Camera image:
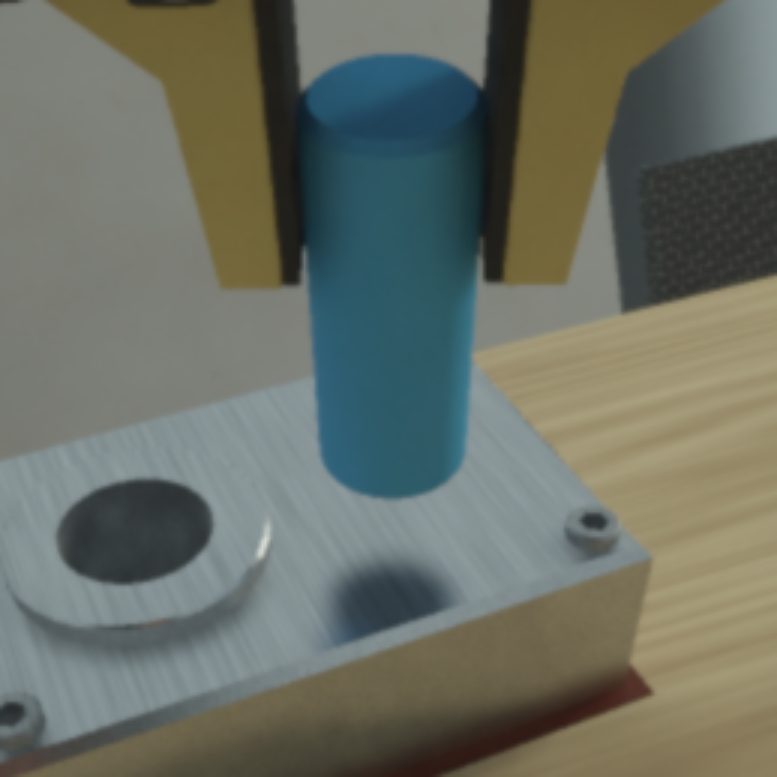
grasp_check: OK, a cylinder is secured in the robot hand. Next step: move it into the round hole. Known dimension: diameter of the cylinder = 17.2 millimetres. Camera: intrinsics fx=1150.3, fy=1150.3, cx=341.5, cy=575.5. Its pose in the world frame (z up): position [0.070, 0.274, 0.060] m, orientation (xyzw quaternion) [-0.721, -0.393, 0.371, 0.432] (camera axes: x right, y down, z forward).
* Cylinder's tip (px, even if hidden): [392, 452]
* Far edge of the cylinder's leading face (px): [383, 409]
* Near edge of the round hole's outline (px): [134, 583]
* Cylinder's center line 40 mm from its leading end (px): [391, 135]
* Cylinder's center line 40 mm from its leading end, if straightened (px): [393, 113]
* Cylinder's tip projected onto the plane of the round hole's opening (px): [392, 509]
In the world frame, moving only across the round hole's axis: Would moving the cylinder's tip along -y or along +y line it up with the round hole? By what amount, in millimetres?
-y, 29.1 mm
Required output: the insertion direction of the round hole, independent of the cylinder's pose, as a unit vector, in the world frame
[-0.43, 0.03, -0.90]
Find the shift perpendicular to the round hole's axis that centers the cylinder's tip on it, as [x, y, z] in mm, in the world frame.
[-11.3, -29.1, 4.3]
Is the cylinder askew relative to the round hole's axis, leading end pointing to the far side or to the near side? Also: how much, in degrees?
Far side, 6°
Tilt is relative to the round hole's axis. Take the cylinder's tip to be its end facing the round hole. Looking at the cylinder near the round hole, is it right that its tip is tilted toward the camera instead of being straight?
No
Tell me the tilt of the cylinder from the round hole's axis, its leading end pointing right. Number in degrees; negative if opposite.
1
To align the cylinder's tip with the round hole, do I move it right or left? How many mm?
Left, 31.5 mm
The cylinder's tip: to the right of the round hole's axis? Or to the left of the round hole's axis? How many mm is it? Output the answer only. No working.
Right, 31.5 mm
